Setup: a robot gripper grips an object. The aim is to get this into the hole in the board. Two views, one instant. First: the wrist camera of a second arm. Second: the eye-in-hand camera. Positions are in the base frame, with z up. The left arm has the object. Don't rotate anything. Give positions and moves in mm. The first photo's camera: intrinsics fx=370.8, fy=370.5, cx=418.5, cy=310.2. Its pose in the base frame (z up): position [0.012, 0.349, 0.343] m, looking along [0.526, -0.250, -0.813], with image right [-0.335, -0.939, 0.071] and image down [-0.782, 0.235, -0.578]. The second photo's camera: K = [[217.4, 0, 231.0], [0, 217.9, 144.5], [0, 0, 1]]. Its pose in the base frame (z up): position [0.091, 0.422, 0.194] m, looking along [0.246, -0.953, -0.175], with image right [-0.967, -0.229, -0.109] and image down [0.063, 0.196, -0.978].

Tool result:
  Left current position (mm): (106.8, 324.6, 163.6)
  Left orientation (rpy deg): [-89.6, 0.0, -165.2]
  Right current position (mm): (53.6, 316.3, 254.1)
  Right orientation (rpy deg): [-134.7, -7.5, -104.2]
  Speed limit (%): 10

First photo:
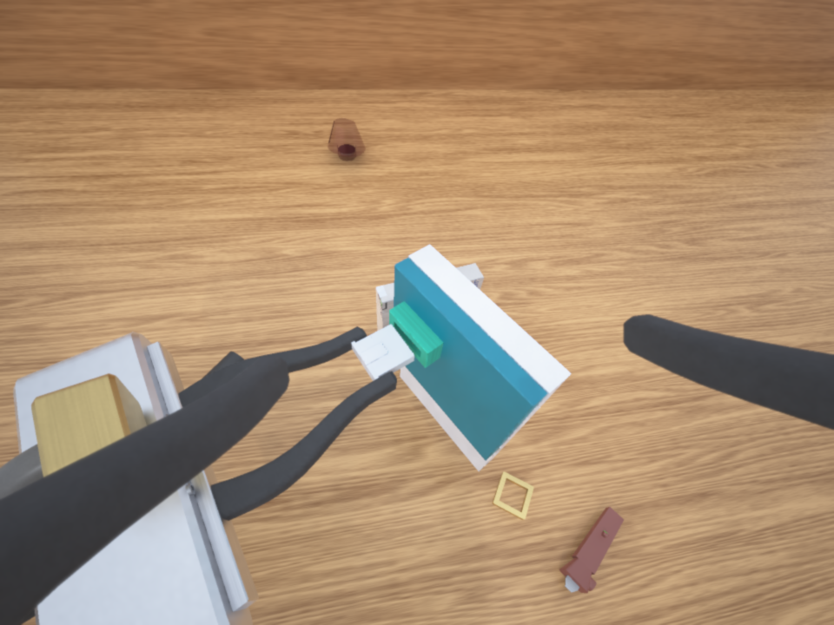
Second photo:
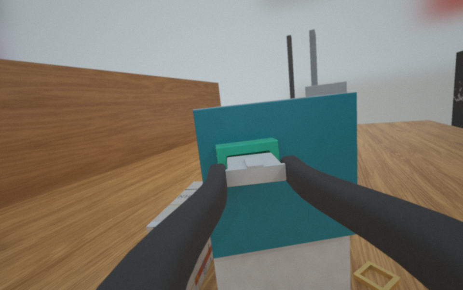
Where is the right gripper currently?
(53.6, 316.3, 254.1)

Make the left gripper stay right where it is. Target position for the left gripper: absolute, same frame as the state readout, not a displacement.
(106.8, 324.6, 163.6)
